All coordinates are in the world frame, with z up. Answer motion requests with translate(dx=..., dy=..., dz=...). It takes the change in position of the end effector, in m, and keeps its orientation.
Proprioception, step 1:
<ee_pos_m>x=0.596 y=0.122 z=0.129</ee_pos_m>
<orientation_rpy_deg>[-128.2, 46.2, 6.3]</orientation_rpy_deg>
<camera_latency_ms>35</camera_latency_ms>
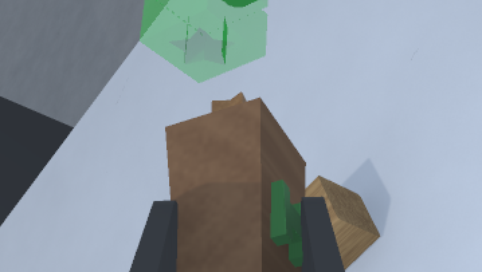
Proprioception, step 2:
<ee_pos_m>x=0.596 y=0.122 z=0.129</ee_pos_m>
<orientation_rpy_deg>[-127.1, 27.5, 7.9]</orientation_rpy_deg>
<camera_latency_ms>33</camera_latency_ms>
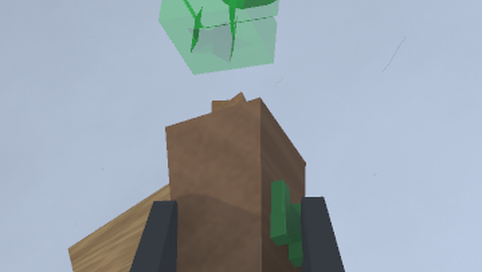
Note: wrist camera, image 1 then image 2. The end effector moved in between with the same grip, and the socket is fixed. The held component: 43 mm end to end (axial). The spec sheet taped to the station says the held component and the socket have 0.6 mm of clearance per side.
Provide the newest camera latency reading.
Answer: 33 ms
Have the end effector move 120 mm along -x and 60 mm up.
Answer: translate(dx=-0.120, dy=0.000, dz=0.060)
